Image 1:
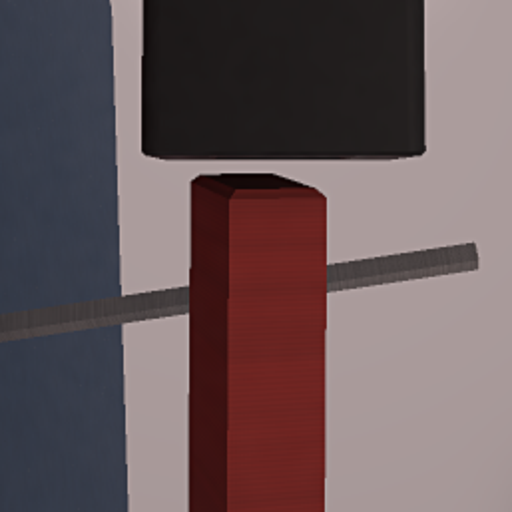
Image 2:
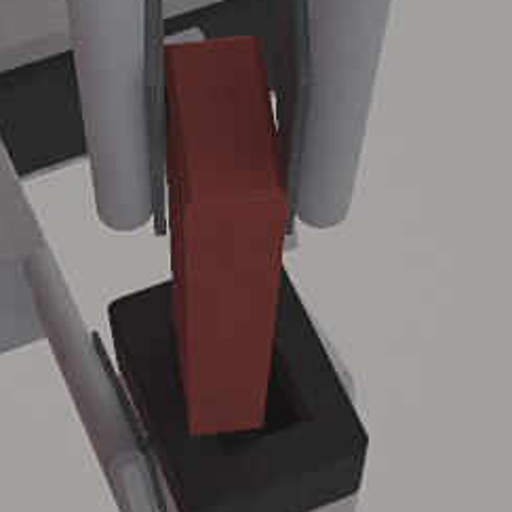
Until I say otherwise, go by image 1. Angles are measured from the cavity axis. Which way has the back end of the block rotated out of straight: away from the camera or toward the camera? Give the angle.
Away from the camera, 5°

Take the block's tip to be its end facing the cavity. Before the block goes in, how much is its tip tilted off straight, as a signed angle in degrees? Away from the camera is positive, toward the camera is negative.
-5°

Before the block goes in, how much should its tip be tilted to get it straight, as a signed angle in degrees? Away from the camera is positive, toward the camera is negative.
+5°

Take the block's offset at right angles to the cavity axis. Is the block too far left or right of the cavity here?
left
